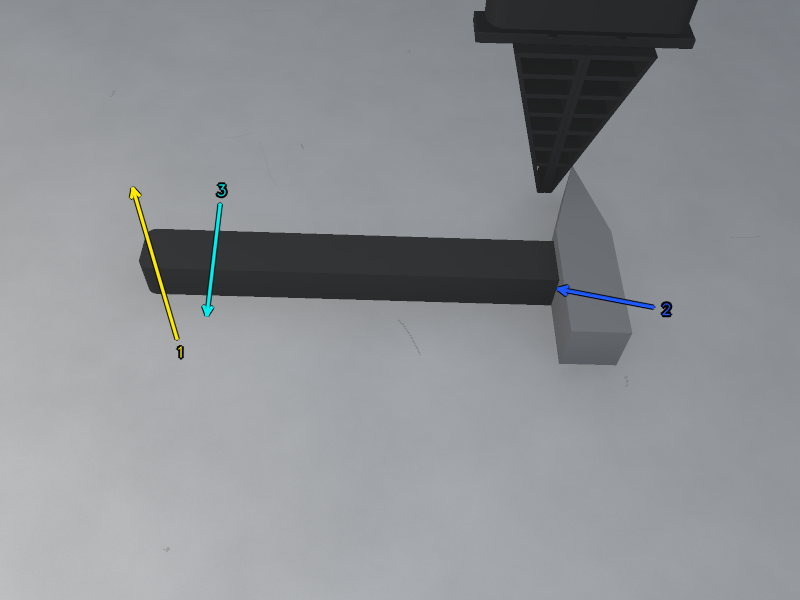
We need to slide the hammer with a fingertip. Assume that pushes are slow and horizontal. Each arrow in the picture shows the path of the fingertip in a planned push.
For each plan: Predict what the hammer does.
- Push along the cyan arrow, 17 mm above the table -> It slides, and turns counterclockwise by about 20° (seen from above).
